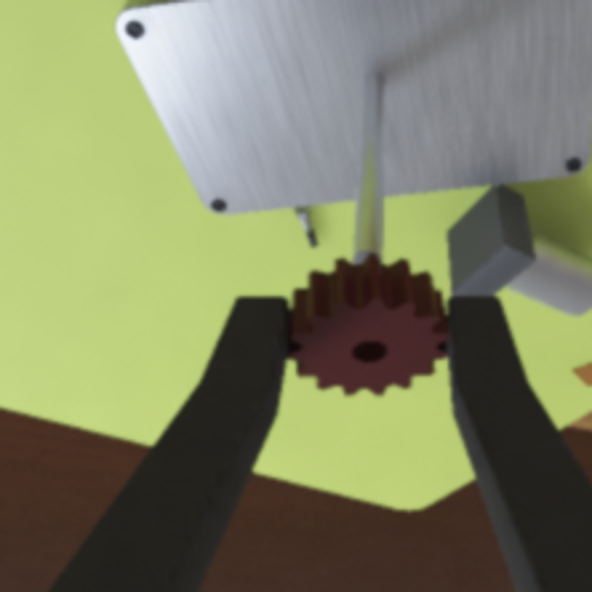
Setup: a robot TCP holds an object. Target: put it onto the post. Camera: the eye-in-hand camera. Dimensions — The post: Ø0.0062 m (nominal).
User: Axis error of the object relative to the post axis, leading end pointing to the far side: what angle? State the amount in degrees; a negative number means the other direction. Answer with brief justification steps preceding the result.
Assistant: If it were straight, the object would be seen about 53° from end-on
It's seen about 51° from end-on
Its rear end leans 53 - 51 = 2° to the near side, so its leading end points to the far side
Answer: +2
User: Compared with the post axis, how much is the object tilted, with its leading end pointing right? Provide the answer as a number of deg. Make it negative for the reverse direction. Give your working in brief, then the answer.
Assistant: Leading end at (366, 306)
10 mm back along its center line: (369, 350)
If it were straight, that would be at (365, 351)
The difference has a component of 4.5 px right
At about 5.55 px/mm, that's 4.5 / 5.55 = 0.8 mm
Its rear end leans asin(0.8 / 10) = 5° that way, so its leading end points left
Answer: -5
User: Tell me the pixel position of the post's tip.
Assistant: (367, 260)
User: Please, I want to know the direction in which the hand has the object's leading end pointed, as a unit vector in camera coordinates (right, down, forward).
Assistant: [-0.08, -0.67, 0.74]
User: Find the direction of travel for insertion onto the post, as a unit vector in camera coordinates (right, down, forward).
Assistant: [0.00, -0.70, 0.71]
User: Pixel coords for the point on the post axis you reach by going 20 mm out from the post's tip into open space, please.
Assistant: (364, 343)
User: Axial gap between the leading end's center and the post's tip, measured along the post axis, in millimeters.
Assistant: 11.8 mm
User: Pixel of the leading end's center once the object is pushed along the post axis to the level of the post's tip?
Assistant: (368, 260)
